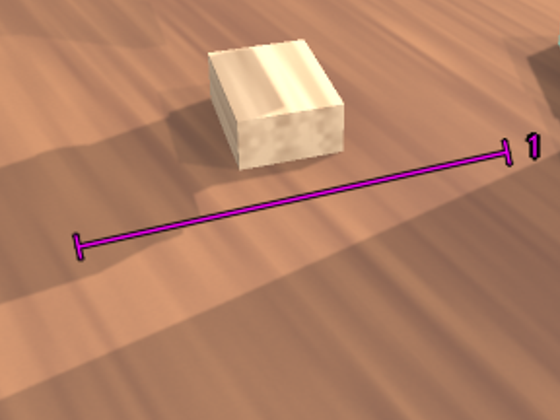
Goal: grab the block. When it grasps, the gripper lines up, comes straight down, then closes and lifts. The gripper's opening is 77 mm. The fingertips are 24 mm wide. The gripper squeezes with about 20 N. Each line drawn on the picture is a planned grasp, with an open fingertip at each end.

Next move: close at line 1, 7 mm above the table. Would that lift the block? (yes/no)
no
